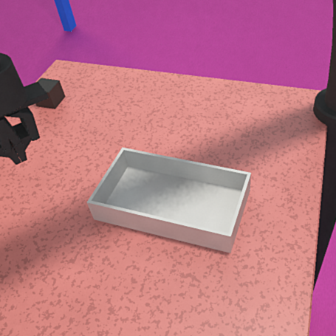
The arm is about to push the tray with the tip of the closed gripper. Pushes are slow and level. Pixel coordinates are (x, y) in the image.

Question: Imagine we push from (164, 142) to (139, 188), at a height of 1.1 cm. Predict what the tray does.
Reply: It slides, and turns counterclockwise by about 30° (seen from above).

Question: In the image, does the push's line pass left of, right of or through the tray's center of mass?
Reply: Left of it

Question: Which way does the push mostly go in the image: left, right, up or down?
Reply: down
